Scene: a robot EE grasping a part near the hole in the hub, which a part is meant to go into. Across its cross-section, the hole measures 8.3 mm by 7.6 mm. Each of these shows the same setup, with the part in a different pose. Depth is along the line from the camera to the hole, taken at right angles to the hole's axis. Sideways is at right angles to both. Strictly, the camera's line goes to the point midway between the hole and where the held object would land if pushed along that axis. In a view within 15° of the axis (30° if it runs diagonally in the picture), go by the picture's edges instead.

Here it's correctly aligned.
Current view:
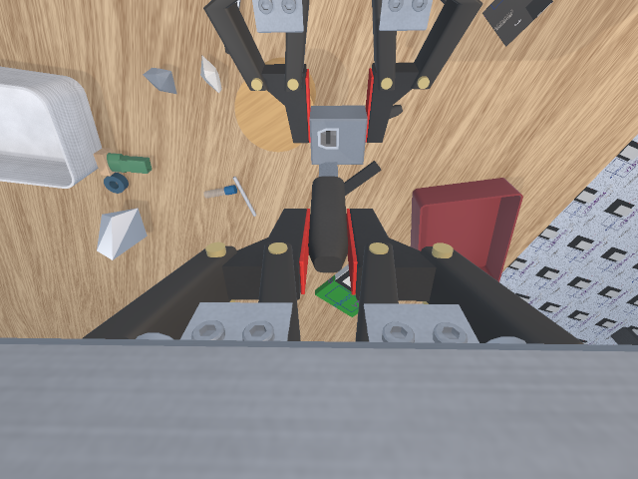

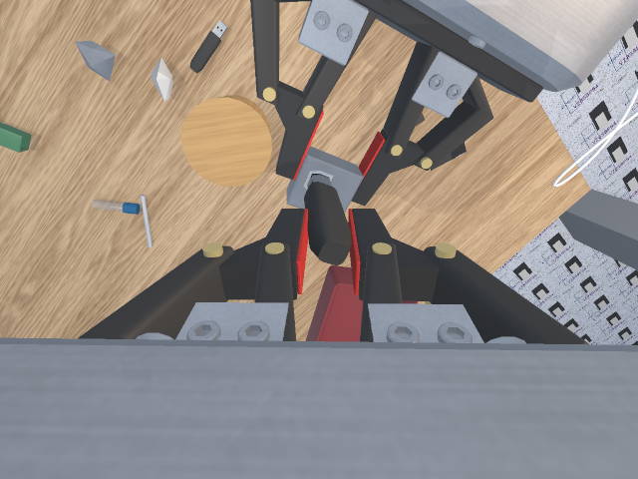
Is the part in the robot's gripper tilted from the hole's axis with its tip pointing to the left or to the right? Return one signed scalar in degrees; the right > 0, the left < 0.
0

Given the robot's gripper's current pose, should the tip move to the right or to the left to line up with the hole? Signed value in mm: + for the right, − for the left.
0.0

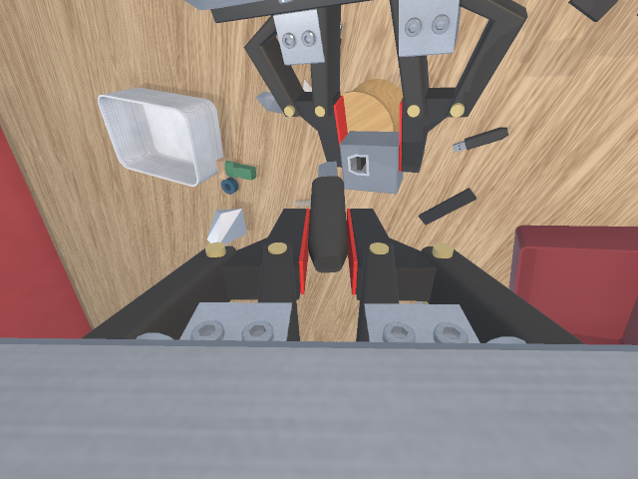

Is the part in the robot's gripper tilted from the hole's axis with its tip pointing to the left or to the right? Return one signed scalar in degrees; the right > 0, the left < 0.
-19

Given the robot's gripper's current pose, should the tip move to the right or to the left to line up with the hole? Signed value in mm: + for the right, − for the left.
9.5

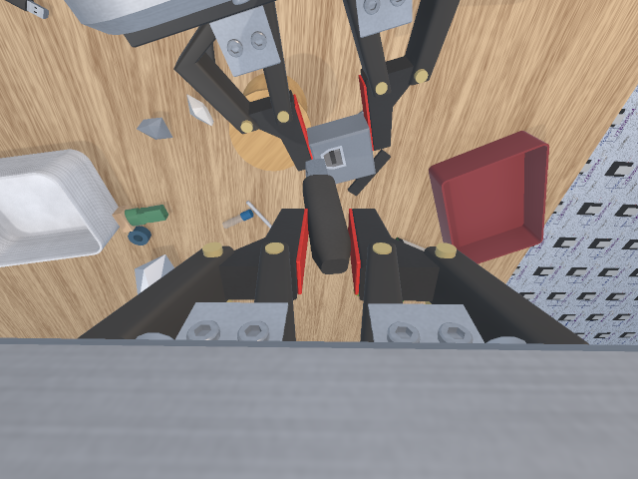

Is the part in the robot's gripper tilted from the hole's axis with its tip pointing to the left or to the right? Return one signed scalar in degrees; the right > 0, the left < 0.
-2

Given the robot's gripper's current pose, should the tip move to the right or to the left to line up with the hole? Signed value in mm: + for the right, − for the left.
8.4

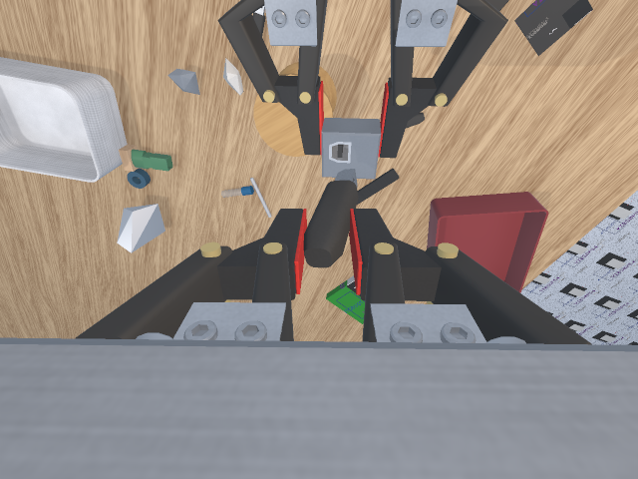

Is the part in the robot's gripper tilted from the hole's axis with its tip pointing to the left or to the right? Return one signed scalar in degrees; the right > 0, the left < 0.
8

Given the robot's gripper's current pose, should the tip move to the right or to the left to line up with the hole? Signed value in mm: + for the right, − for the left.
-4.3

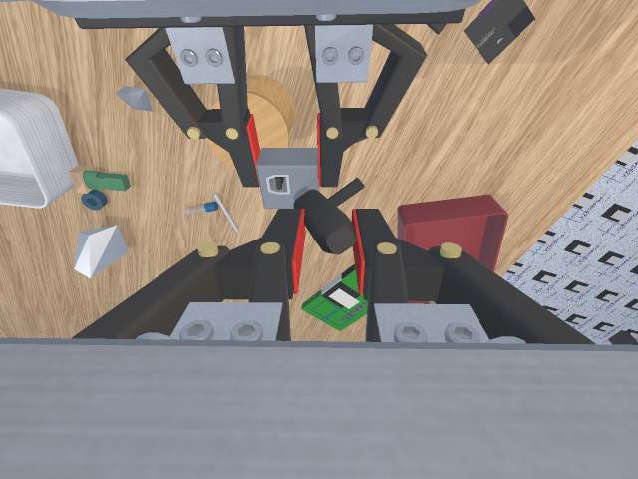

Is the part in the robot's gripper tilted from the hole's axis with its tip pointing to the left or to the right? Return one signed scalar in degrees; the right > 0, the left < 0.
-12

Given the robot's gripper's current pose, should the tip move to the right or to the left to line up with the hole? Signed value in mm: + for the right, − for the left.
-11.6

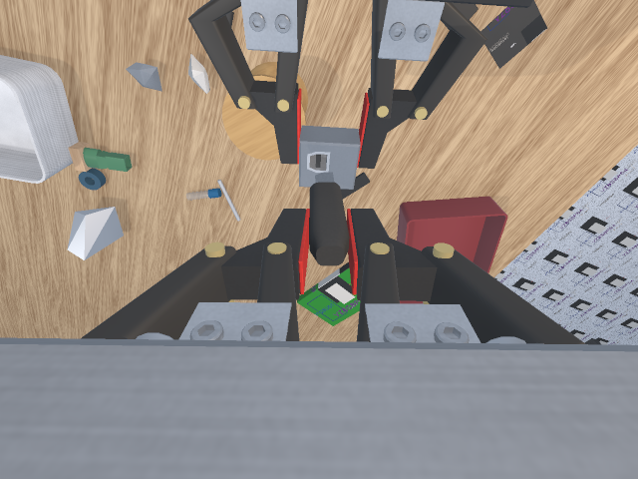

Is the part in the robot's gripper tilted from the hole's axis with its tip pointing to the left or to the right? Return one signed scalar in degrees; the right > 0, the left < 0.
-2

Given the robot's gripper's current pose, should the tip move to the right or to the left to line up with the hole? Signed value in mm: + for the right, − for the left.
-2.8
